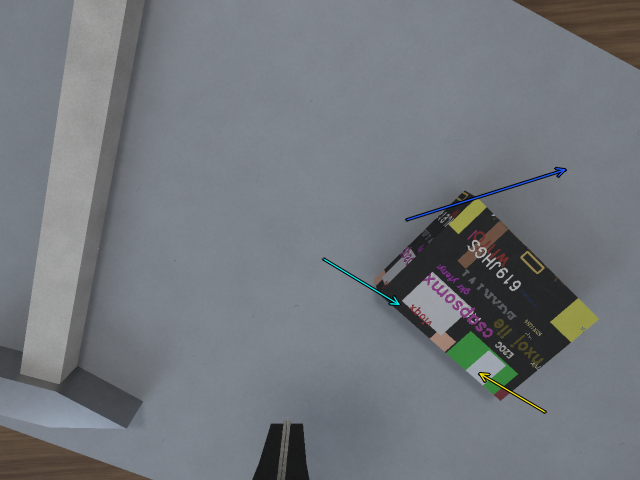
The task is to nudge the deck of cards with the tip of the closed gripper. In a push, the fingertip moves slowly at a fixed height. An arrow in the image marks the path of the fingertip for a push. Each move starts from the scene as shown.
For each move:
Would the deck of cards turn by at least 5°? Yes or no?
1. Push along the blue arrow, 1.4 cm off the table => Yes
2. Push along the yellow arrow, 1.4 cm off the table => Yes
